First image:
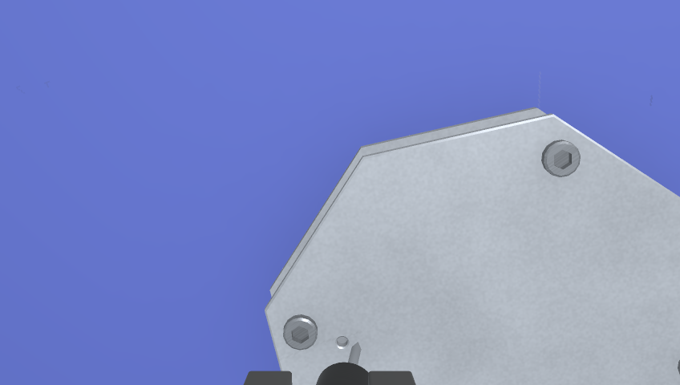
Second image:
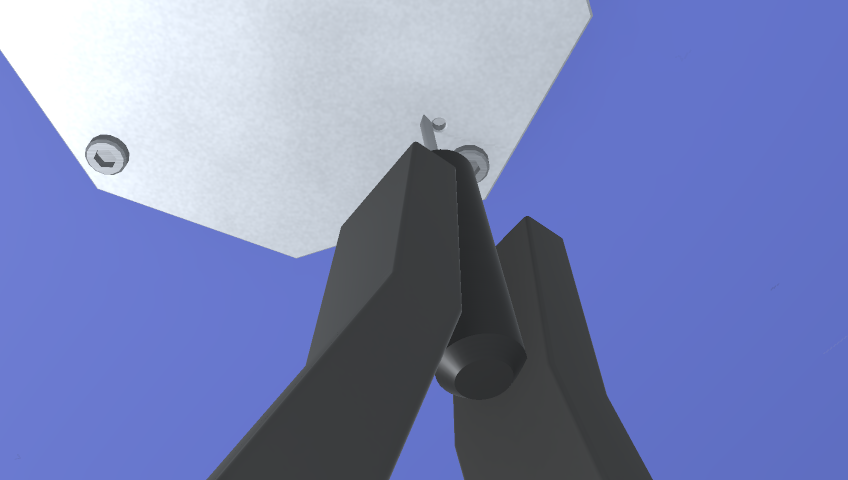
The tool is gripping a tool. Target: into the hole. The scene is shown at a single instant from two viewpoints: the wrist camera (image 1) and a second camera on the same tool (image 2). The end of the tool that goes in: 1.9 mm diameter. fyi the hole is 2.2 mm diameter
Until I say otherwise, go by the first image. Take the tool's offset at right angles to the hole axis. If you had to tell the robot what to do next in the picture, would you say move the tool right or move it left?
I'd say move it left.
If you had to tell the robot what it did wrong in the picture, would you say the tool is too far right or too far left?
I'd say it's too far right.
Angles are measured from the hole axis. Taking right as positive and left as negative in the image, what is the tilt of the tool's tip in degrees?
8°
